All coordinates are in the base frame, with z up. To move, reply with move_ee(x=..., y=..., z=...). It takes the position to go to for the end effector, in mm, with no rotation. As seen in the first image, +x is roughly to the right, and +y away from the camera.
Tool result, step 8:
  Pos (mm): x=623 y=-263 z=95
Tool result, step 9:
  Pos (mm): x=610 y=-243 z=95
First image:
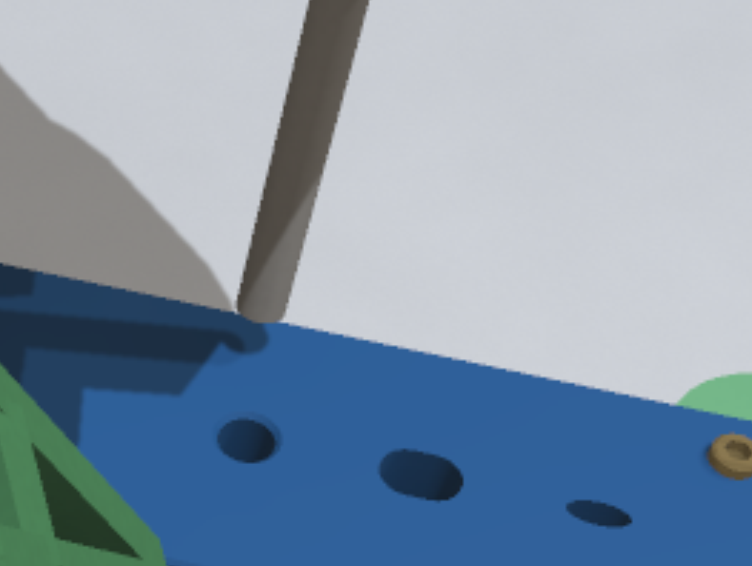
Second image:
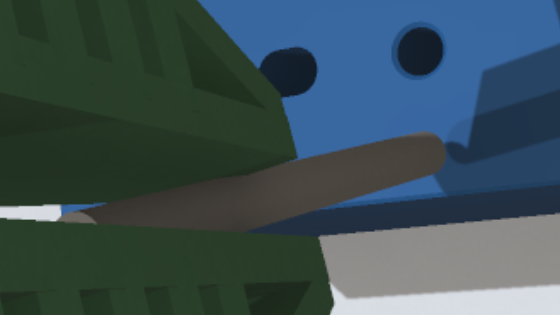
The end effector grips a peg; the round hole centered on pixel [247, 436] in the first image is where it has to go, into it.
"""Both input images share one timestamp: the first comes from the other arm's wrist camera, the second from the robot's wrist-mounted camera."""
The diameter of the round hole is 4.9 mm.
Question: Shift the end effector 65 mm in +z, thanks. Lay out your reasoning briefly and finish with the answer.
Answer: Now at x=610 y=-243 z=95
Move by x=0 y=0 z=65
x: 610 + 0 = 610
y: -243 + 0 = -243
z: 95 + 65 = 160
Answer: move_ee(x=610, y=-243, z=160)
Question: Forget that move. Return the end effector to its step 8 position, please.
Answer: move_ee(x=623, y=-263, z=95)
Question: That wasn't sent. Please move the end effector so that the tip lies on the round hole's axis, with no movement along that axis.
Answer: move_ee(x=609, y=-254, z=95)
